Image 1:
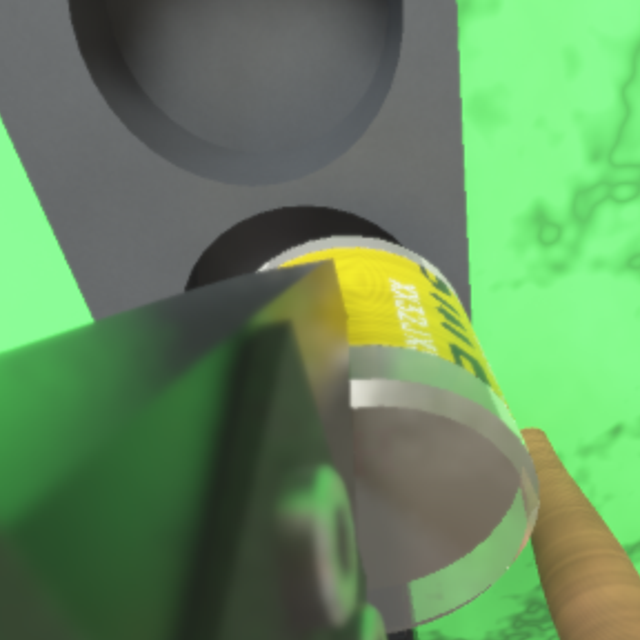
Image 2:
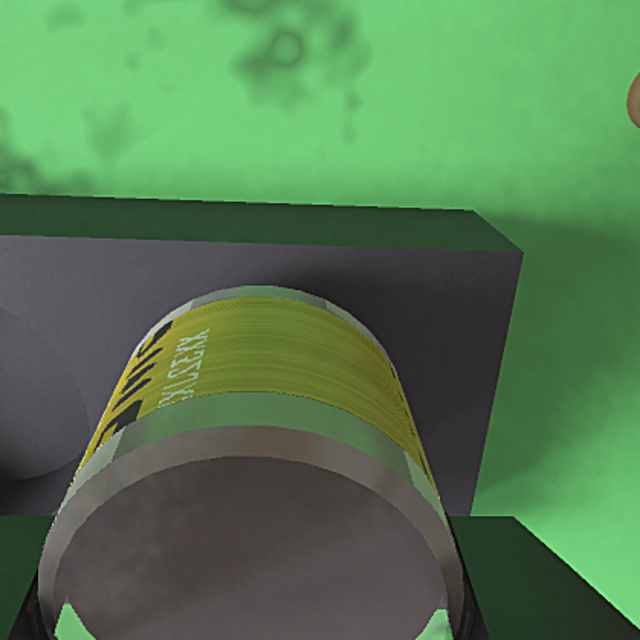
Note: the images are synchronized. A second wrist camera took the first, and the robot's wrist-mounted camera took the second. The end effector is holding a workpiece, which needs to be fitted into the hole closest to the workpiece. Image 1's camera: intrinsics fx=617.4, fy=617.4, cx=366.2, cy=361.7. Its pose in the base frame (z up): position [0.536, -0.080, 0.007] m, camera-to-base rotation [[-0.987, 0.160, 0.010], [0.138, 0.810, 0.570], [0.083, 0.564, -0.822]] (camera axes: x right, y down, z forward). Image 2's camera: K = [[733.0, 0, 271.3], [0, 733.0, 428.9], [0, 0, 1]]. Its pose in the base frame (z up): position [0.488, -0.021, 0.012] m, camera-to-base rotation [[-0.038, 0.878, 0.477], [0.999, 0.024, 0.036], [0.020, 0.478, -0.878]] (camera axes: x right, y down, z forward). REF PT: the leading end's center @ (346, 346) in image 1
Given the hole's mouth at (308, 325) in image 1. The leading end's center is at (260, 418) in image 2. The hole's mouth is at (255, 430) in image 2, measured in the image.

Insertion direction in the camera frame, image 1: [-0.08, -0.56, 0.82]
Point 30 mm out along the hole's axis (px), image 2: (255, 539)
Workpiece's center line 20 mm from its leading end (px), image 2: (257, 490)
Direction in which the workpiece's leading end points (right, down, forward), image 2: [0.01, -0.48, 0.88]
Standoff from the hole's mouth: 8.5 mm
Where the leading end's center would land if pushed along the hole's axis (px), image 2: (260, 394)
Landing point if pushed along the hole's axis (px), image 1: (344, 321)
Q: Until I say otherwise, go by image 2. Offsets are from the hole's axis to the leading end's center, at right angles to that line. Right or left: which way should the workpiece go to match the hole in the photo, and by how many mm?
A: Left, 0.8 mm
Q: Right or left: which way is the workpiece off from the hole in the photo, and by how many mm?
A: Right, 0.8 mm
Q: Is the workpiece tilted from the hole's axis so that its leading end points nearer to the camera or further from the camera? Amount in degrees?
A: 0°
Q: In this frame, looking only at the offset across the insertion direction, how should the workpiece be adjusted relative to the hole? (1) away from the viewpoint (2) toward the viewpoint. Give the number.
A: 1
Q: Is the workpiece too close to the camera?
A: Yes.
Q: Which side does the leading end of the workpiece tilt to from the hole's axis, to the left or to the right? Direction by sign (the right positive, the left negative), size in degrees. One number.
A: 2
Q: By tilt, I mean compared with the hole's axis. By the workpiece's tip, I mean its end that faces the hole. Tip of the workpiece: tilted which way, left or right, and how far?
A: 2° to the right
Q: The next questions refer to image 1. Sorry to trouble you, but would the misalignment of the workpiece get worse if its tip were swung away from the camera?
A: Yes
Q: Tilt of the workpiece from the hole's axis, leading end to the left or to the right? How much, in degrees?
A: 0°
